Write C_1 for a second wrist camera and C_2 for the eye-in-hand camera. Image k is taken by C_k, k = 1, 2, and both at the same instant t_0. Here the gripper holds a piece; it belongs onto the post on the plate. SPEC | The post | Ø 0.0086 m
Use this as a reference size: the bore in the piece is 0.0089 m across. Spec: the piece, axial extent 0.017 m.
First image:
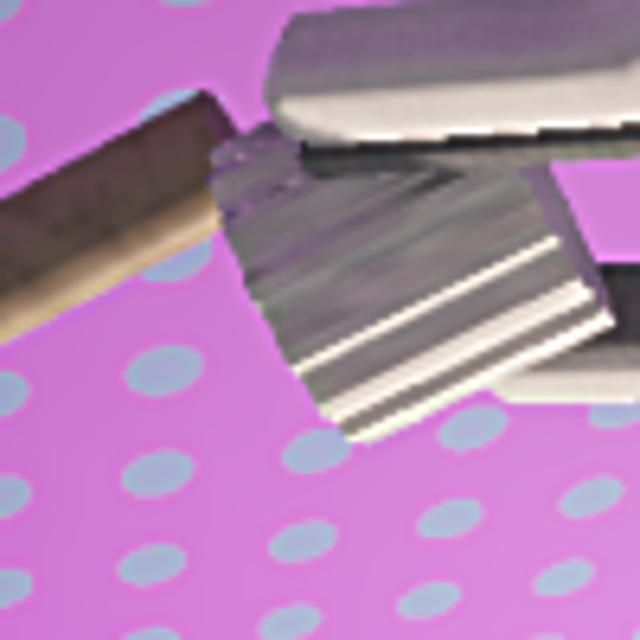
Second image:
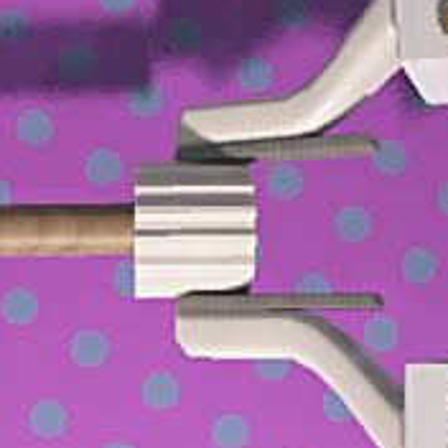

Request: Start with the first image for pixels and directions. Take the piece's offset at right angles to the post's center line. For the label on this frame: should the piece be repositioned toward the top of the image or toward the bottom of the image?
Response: Top
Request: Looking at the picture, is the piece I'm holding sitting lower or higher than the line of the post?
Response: lower
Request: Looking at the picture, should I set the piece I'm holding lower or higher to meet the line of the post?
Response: higher
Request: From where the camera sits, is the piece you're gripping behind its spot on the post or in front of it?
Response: In front
